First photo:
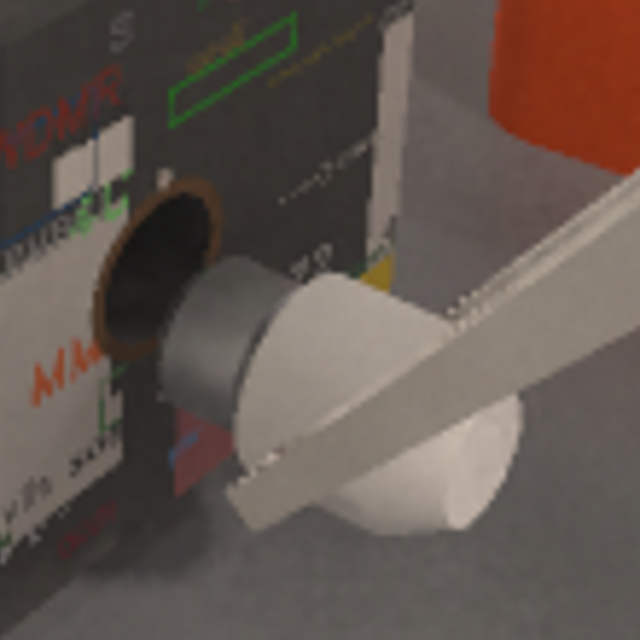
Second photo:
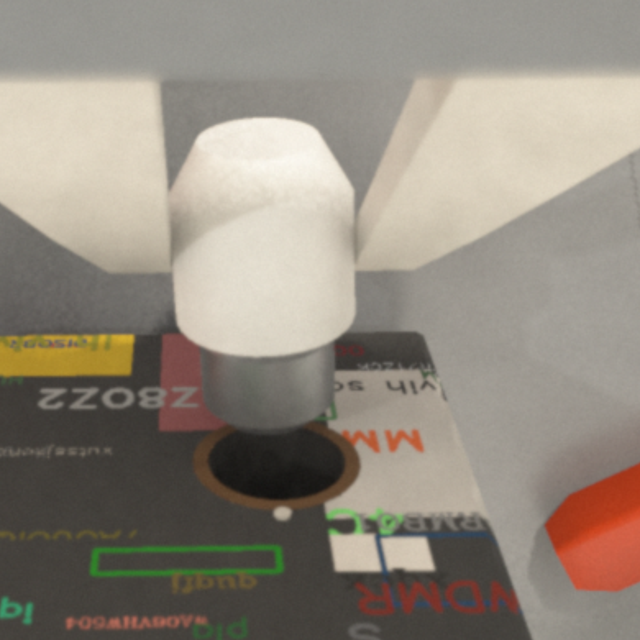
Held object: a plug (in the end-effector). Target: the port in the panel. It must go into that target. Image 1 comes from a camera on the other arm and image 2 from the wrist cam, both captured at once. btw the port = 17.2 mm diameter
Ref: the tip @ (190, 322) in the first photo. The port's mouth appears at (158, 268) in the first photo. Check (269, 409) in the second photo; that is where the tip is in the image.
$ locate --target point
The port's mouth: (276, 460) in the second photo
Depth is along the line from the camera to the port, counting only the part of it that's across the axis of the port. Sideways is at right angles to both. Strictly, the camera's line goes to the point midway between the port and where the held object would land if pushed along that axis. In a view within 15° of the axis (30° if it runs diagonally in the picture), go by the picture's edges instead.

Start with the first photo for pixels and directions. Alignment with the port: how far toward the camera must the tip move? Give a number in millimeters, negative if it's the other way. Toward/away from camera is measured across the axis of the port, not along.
+4

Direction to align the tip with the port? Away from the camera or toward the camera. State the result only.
toward

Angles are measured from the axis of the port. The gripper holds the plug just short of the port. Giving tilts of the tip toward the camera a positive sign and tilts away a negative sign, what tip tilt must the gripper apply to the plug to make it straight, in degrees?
-2°

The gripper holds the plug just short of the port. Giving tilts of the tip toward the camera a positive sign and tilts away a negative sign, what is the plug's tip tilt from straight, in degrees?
+2°

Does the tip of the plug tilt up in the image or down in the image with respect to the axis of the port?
down

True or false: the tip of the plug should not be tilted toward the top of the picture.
False
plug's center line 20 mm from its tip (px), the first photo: (346, 395)
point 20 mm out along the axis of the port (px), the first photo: (307, 347)
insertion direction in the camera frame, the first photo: [-0.82, -0.31, 0.48]
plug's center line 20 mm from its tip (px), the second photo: (263, 268)
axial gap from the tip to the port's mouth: 4 mm
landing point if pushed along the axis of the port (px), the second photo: (269, 437)
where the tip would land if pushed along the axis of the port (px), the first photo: (161, 306)
